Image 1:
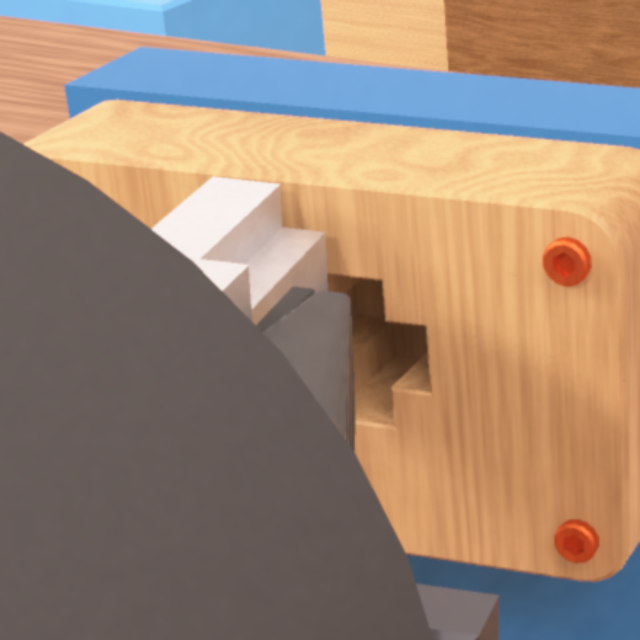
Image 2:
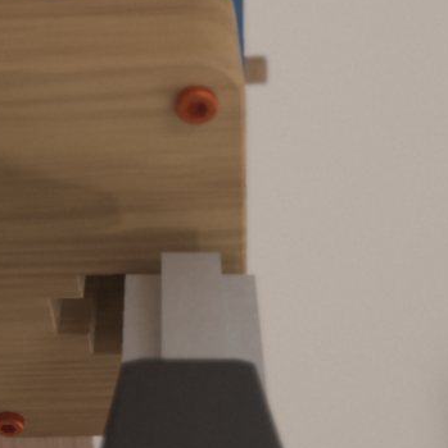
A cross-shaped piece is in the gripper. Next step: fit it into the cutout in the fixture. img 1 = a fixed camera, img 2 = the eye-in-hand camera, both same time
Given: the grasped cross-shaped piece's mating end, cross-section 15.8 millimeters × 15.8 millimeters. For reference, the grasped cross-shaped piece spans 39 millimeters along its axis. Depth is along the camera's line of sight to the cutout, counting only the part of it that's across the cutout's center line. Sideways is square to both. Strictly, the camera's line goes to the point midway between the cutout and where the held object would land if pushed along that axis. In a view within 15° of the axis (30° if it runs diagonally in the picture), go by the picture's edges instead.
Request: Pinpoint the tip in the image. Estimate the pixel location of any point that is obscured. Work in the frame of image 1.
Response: (251, 256)
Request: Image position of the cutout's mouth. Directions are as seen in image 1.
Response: (354, 351)
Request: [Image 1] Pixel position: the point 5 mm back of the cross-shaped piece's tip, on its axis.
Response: (232, 274)
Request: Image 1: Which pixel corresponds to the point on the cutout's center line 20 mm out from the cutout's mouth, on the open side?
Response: (263, 433)
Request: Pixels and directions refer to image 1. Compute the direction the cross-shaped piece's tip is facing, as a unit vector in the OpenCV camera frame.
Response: [0.19, -0.49, 0.85]
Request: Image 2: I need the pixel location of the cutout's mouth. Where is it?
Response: (113, 316)
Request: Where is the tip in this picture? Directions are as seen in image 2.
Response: (189, 290)
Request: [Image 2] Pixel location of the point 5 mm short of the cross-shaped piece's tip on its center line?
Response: (190, 326)
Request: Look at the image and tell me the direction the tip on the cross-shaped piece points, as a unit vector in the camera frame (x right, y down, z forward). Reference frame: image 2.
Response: [0.01, -0.65, 0.76]
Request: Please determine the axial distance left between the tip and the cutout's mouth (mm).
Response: 3.3
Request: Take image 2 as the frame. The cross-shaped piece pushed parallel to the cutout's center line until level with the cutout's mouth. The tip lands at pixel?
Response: (189, 269)
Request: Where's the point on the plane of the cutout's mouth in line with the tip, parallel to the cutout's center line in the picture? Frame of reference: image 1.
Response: (266, 244)
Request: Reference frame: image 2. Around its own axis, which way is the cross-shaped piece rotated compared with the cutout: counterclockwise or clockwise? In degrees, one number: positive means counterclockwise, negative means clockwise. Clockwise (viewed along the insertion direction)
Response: -3
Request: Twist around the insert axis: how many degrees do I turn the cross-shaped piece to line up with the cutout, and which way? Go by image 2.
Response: 3°, counterclockwise
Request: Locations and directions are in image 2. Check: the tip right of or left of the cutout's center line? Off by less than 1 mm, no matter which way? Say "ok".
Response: Right
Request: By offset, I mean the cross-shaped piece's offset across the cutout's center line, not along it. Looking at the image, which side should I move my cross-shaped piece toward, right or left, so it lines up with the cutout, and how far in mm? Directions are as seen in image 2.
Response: Left, 9.9 mm
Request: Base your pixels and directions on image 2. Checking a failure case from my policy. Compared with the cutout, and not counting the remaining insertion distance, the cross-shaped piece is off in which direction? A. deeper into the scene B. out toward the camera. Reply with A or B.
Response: B
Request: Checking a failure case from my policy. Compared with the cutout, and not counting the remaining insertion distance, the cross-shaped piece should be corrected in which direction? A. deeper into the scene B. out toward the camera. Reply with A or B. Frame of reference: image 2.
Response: A
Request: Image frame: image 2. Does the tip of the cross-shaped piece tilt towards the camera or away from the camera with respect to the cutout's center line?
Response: Towards
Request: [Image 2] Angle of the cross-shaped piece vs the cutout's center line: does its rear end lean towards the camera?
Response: No
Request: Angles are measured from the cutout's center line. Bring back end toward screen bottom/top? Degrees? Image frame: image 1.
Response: Toward screen top, 4°
